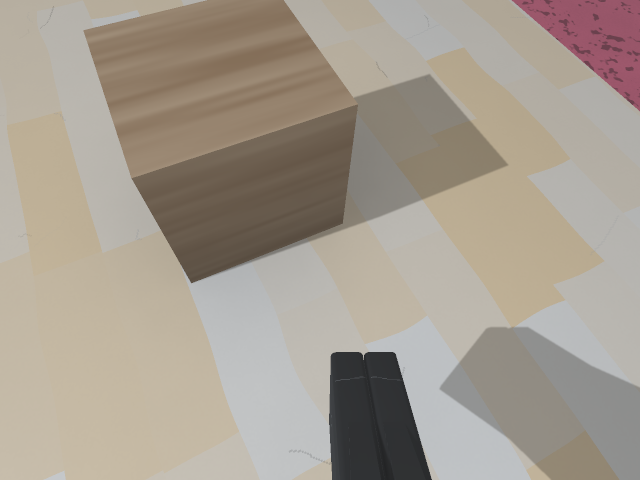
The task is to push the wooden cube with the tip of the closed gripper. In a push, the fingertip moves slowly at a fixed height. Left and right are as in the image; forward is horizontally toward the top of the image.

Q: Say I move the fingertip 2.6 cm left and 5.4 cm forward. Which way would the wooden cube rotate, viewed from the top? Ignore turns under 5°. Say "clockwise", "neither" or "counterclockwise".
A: neither

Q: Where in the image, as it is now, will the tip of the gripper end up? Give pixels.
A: [247, 163]

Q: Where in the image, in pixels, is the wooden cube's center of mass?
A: [230, 139]

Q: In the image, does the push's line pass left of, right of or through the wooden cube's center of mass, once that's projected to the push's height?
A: Through it
